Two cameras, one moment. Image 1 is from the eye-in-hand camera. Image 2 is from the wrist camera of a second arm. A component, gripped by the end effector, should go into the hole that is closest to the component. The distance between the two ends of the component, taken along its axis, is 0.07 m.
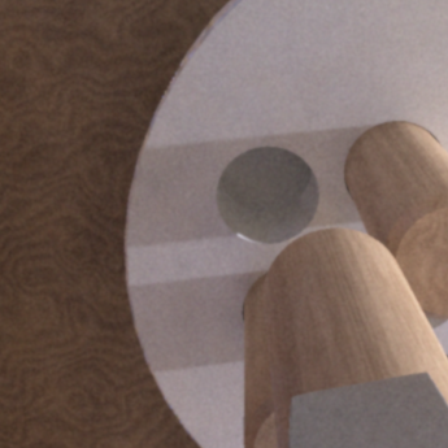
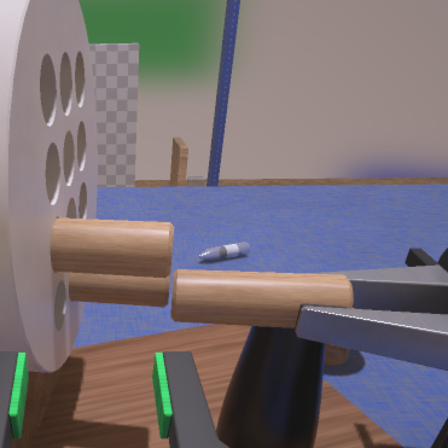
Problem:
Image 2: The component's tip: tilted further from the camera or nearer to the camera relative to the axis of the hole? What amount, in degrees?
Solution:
Further, 0.7 degrees
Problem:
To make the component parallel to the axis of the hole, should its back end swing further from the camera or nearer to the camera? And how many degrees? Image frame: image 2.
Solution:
Further, 0.7 degrees
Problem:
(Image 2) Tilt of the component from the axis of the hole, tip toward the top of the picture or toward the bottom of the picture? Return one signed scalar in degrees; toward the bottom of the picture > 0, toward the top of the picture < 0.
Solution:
+1.2
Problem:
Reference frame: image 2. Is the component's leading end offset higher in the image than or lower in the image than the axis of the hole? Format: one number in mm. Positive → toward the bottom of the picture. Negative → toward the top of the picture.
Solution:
-8
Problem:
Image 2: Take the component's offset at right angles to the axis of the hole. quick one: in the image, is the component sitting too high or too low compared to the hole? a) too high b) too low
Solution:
a
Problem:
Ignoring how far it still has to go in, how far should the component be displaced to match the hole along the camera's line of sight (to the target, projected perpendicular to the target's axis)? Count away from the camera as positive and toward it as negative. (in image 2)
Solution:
+4 mm
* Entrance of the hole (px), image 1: [267, 196]
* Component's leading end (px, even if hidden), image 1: [331, 289]
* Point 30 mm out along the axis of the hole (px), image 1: [272, 249]
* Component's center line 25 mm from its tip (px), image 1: [357, 375]
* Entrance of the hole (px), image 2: [60, 305]
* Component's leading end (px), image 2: [172, 295]
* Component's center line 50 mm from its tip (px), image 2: [292, 300]
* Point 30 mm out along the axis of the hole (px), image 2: [124, 310]
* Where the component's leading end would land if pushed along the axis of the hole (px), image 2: [59, 288]
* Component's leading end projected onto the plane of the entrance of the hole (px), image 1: [306, 188]
